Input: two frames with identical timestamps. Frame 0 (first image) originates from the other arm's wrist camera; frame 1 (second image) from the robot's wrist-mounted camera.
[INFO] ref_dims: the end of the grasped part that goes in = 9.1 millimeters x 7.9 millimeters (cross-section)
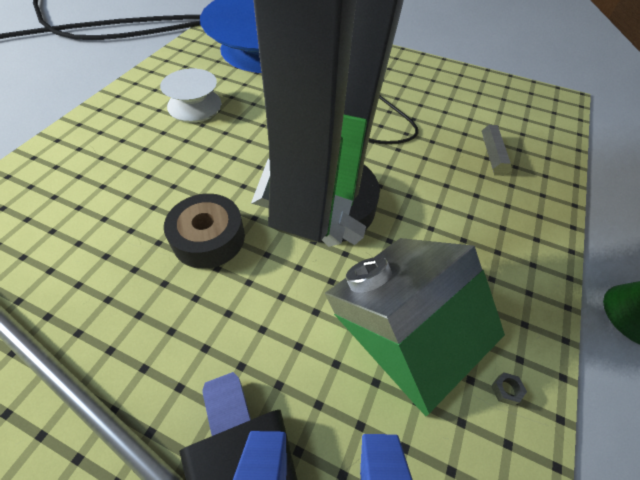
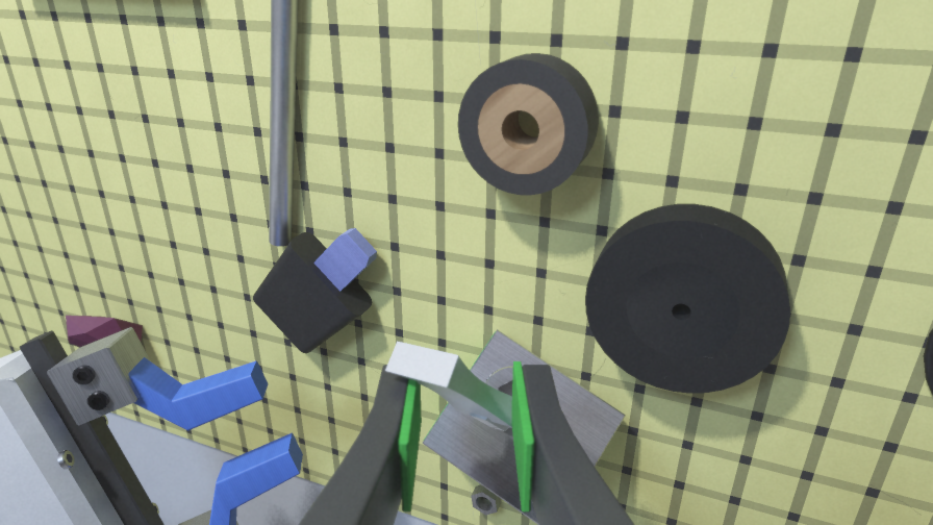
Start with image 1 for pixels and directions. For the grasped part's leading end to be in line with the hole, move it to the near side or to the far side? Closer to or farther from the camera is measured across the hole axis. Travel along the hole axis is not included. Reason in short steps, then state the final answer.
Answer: Tip at (357, 234), hole at (365, 268)
Gap along the axis ≈ 16.2 mm
Pushed straight in, it lands at (373, 271)
Its miss has a component of 6.0 px to the near side
Scale that way ≈ 1.1 px/mm
Offset = 6.0 / 1.1 = 5.5 mm
Answer: far side
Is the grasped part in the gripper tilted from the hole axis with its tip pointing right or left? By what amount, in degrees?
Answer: 29° right
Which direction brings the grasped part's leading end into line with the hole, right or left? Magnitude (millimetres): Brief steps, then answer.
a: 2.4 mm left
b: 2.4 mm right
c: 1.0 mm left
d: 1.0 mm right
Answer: Tip at (357, 234), hole at (365, 268)
Gap along the axis ≈ 16.2 mm
Pushed straight in, it lands at (373, 271)
Its miss has a component of 6.2 px right
Scale that way ≈ 2.61 px/mm
Offset = 6.2 / 2.61 = 2.4 mm
Answer: a
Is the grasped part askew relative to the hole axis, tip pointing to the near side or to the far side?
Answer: far side
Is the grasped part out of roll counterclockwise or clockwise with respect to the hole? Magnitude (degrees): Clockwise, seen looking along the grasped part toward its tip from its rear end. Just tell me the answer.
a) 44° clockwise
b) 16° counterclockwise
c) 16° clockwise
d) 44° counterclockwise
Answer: b
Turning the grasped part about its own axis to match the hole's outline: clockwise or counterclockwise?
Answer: clockwise
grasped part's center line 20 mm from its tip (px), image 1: (315, 208)
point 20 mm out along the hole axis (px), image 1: (346, 223)
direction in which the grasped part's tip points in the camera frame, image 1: [0.76, 0.43, 0.49]
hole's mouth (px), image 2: (512, 396)
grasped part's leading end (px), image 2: (502, 415)
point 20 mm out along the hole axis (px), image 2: (518, 397)
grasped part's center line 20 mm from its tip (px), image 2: (466, 392)
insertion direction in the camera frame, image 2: [0.00, 0.20, 0.98]
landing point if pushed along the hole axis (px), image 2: (499, 412)
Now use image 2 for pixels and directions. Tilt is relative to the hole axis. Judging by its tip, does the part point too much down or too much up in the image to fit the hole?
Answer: down
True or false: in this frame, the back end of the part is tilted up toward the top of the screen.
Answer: True
